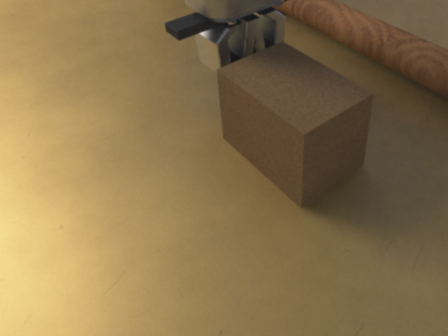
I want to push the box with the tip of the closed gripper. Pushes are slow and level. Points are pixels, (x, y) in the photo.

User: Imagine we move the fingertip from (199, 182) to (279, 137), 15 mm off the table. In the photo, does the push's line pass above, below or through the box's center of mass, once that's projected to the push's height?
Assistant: Through it

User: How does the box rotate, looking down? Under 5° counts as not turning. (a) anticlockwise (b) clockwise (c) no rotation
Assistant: c
